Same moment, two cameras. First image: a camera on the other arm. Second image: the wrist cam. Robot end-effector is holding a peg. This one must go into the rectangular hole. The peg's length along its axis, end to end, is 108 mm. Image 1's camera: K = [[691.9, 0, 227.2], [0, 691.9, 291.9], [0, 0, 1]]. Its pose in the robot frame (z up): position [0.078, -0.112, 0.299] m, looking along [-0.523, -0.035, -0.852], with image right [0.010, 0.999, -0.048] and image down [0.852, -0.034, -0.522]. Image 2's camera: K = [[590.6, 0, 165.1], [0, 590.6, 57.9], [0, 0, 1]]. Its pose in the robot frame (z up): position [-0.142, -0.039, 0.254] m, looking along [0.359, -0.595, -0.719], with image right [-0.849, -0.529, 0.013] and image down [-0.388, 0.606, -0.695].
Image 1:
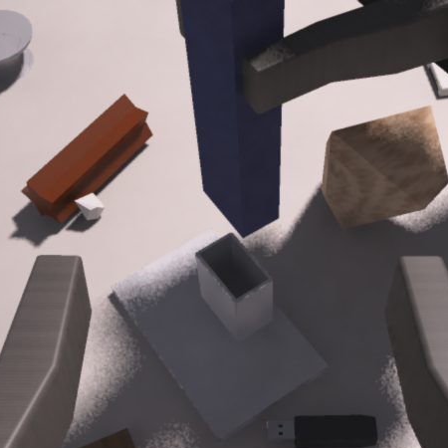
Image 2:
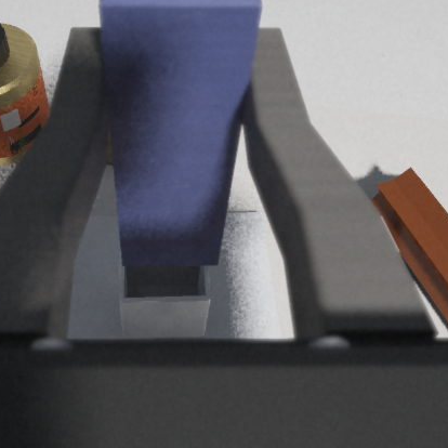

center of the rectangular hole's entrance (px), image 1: (233, 266)
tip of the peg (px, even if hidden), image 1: (240, 206)
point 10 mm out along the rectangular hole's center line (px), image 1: (232, 253)
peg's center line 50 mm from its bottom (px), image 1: (235, 114)
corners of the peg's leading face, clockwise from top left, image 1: (207, 193), (237, 177), (274, 219), (243, 237)
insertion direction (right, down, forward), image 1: [0.05, 0.52, 0.85]
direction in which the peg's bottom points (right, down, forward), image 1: [0.05, 0.52, 0.85]
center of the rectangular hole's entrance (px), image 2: (164, 273)
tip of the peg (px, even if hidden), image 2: (169, 241)
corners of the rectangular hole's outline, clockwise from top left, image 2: (124, 251), (202, 249), (206, 295), (123, 297)
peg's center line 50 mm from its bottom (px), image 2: (173, 150)
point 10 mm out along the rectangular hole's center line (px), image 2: (164, 261)
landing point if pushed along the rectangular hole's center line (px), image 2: (167, 289)
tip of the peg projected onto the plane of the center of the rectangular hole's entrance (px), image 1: (243, 257)
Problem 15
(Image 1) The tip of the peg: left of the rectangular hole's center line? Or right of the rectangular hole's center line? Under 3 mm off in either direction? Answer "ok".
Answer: right
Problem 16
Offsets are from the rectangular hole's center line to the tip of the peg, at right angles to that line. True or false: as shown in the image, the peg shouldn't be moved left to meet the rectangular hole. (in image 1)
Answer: False
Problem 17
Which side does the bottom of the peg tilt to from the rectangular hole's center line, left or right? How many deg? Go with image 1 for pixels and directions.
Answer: 0°
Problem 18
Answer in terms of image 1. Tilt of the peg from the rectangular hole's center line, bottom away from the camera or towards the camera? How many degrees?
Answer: 0°
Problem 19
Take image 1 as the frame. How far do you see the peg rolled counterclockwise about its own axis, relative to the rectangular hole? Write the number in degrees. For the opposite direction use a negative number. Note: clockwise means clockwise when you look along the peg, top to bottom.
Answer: -1
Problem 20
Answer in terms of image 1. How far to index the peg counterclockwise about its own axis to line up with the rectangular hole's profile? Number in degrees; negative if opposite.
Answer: 1
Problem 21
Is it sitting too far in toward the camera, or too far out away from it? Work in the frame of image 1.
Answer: Too far out away from it
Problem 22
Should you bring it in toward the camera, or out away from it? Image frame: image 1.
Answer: In toward the camera
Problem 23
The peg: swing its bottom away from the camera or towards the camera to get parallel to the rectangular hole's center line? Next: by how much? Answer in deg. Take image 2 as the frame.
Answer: 0°
